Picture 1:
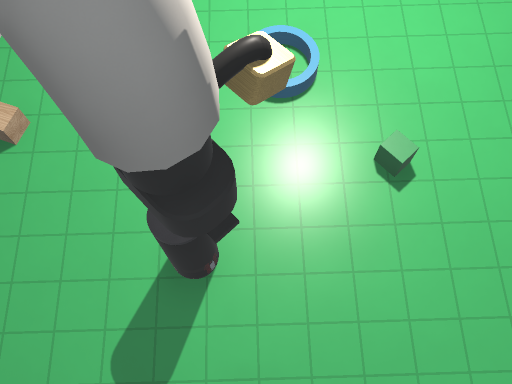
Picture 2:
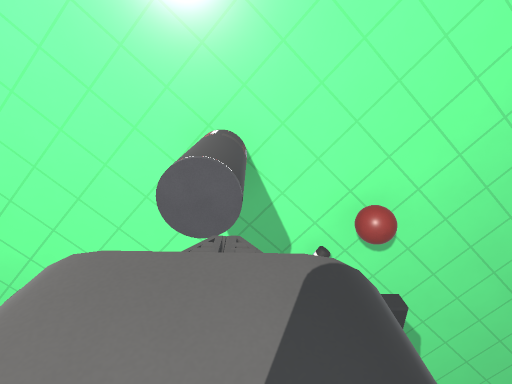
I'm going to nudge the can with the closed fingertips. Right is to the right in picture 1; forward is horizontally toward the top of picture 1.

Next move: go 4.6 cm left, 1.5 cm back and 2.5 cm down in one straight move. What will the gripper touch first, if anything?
Nothing
